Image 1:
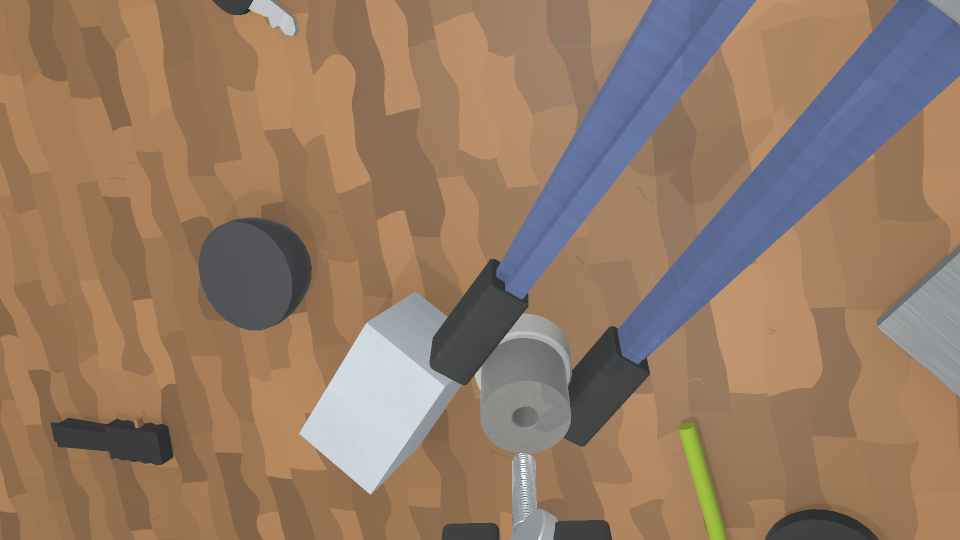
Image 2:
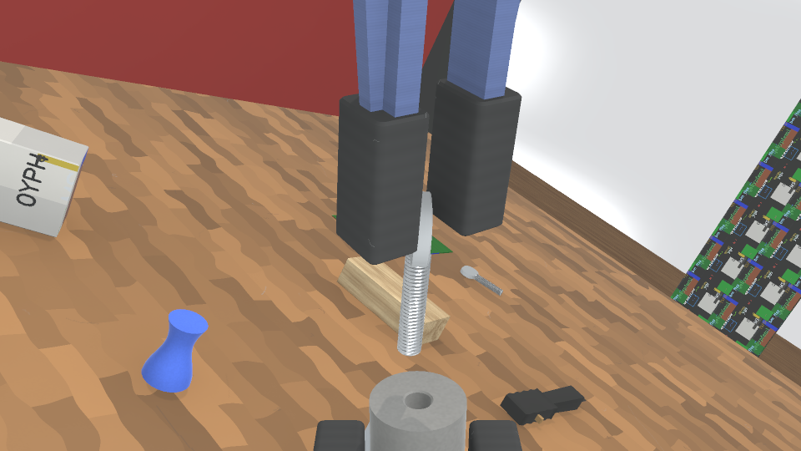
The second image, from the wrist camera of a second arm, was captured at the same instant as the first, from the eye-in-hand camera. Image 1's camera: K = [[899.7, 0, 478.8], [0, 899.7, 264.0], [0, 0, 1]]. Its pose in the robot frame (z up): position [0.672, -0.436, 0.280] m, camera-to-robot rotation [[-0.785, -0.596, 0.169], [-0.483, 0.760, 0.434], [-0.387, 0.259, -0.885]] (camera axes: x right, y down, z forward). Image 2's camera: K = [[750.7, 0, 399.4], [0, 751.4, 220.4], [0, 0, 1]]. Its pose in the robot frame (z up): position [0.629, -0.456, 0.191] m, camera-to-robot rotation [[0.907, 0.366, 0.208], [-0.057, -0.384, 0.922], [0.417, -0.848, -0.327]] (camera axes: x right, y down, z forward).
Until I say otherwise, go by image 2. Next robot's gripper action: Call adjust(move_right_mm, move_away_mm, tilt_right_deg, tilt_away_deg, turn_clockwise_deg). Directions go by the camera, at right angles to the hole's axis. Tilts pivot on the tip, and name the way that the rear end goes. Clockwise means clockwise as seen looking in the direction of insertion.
adjust(1.9, -3.9, -4, 4, 0)
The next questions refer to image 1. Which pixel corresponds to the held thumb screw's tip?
(523, 462)
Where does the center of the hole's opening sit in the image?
(525, 417)
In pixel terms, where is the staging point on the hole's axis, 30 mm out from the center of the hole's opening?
(530, 517)
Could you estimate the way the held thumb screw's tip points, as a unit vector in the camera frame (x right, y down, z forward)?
[0.03, -0.37, 0.93]
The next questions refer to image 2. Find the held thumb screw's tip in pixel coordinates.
(409, 348)
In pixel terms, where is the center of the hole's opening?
(418, 399)
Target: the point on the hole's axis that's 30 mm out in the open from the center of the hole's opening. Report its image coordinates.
(419, 266)
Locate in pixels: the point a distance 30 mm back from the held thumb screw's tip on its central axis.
(422, 217)
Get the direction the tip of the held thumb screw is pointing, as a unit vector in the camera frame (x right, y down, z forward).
[-0.07, 0.88, 0.47]
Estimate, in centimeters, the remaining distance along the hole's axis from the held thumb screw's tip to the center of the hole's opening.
0.94 cm
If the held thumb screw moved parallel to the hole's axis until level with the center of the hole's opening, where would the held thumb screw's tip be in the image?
(408, 387)
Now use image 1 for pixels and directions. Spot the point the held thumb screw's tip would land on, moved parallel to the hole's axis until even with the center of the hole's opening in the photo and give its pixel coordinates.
(522, 433)
